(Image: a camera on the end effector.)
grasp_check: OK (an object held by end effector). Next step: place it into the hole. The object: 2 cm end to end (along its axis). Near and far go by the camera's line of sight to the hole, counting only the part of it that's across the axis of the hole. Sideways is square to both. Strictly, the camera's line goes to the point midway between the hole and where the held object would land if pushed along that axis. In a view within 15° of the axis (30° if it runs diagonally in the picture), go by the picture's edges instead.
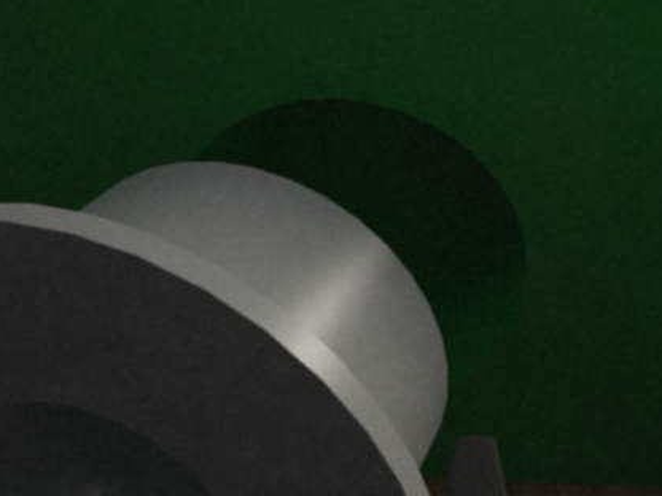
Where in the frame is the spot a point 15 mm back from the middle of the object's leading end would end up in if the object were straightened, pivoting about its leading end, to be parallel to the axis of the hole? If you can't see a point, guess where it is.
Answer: (168, 481)
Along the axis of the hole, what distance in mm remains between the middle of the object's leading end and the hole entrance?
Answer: 16.4 mm
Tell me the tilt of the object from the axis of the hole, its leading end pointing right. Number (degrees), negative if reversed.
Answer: +8
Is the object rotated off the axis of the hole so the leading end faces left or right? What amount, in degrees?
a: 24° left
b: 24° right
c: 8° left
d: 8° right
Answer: d
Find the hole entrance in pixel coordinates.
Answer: (350, 259)
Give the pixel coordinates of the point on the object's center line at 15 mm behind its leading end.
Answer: (138, 477)
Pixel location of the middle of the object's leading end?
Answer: (251, 344)
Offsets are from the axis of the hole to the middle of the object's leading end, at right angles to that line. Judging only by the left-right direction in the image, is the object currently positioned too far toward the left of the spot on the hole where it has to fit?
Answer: Yes
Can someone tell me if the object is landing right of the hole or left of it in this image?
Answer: It's landing left of it.
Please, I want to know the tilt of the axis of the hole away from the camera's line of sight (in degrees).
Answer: 39°
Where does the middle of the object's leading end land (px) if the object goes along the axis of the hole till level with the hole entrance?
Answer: (314, 241)
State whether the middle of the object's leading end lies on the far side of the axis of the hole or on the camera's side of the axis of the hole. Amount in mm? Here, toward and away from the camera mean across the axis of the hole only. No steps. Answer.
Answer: Camera's side, 0.1 mm
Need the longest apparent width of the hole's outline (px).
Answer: 361 px
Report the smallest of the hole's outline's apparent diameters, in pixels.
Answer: 292 px
